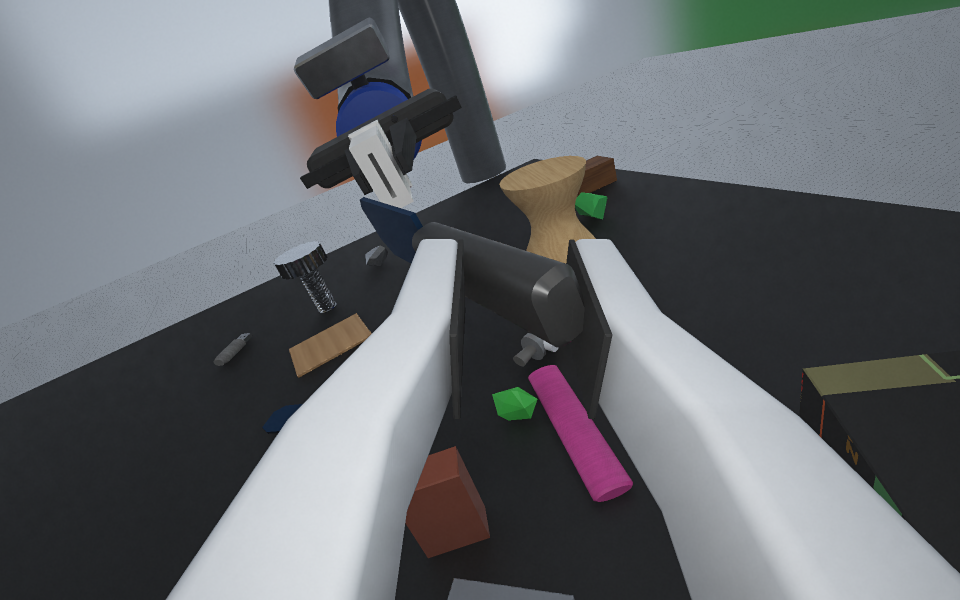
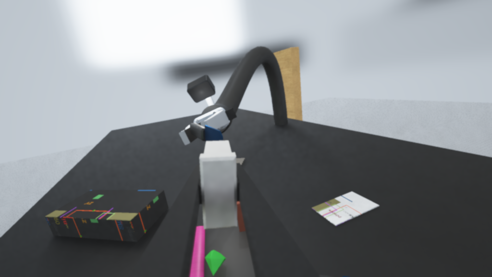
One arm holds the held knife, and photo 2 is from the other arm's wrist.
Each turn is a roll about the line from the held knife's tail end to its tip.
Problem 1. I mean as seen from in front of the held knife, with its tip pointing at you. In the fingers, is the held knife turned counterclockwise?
no
